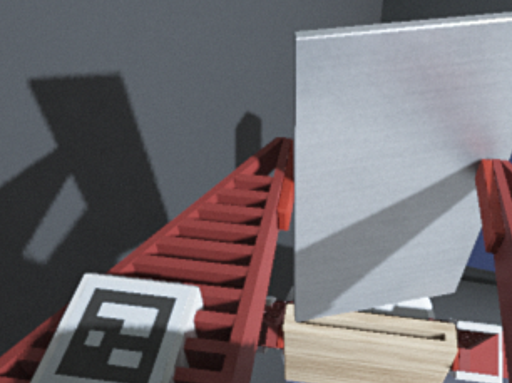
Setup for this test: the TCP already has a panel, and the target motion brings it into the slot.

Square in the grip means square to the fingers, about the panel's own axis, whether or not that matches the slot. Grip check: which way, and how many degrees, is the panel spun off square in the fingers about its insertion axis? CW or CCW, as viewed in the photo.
CCW 18.5°
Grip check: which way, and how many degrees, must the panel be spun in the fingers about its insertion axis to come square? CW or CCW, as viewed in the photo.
CW 18.5°
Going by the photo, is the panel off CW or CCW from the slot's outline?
It's off 18.5° CCW.
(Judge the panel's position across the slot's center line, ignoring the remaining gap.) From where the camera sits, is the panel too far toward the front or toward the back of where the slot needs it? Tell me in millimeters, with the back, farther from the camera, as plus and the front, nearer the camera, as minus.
-2.9 mm
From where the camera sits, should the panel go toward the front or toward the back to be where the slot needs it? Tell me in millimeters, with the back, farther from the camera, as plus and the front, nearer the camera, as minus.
+2.9 mm
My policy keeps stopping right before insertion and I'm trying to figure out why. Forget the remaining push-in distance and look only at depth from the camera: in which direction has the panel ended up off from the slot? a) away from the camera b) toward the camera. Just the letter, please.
b
